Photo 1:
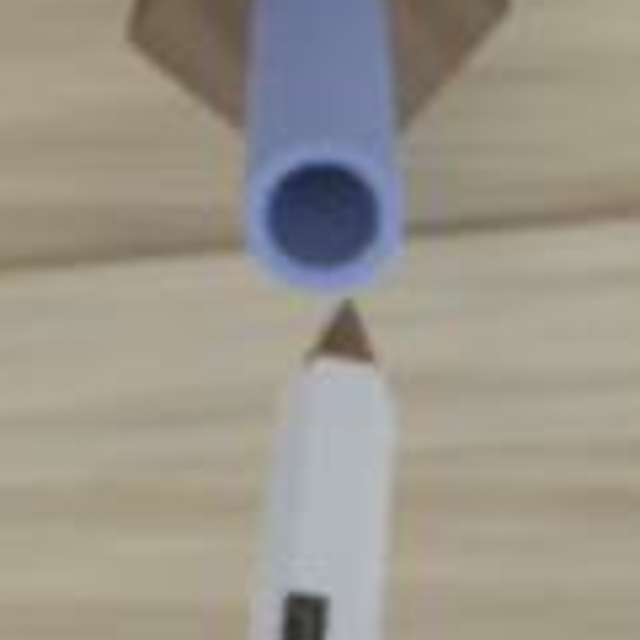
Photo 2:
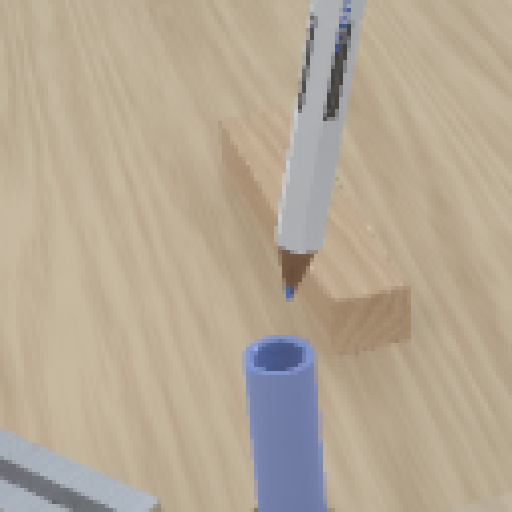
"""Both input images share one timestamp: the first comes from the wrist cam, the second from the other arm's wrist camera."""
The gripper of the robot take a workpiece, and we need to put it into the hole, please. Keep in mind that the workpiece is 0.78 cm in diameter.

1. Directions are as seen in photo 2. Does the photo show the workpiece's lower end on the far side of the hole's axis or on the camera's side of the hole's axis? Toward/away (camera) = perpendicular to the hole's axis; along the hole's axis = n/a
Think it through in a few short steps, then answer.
Photo 2: leading end at (288, 299), hole at (279, 354)
Photo 1: leading end at (347, 302), hole at (322, 217)
Let g be the gap along the axis, d the offset away from photo 2's camera, and s the offset to the right in photo 2
s ≈ 2.2 mm
In photo 2 it looks 8.6 mm out along the axis: 0.82 g + 0.57 d = 8.6
In photo 1 it looks 1.7 mm across the axis (right is positive): 0.98 d - 0.19 s = 1.7
Solving: g = 9.0 mm, d = 2.2 mm
=> Far side

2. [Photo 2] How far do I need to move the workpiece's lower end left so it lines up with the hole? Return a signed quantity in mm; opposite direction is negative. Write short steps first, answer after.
Leading end at (288, 299), hole at (279, 354)
Gap along the axis ≈ 9.0 mm
Pushed straight in, it lands at (292, 345)
Its miss has a component of 13.8 px right
Scale that way ≈ 6.28 px/mm
Offset = 13.8 / 6.28 = 2.2 mm
=> 2.2

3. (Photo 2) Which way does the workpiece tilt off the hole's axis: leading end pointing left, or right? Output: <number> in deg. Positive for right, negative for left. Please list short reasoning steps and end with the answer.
Leading end at (288, 299)
30 mm back along its center line: (316, 133)
If it were straight, that would be at (276, 128)
The difference has a component of 39.9 px right
At about 6.83 px/mm, that's 39.9 / 6.83 = 5.8 mm
Its tail end leans asin(5.8 / 30) = 11° that way, so its leading end points left
=> -11

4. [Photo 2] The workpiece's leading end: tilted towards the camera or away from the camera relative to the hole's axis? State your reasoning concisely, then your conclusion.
If it were straight, the workpiece would be seen about 57° from end-on
It's seen about 55° from end-on
Its tail end leans 57 - 55 = 2° towards the camera, so its leading end points away from the camera
=> Away

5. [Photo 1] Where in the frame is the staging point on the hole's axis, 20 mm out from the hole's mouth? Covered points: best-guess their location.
(324, 338)

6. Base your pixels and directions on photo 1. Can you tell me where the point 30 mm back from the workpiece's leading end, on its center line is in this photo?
(318, 588)

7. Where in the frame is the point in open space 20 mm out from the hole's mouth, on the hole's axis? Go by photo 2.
(270, 247)

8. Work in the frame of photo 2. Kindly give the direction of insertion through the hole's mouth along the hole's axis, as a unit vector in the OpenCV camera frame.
[0.01, 0.82, 0.57]

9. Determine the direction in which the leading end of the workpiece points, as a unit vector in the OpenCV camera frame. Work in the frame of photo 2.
[-0.19, 0.80, 0.57]

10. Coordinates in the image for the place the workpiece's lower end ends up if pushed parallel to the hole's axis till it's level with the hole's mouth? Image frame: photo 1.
(346, 250)
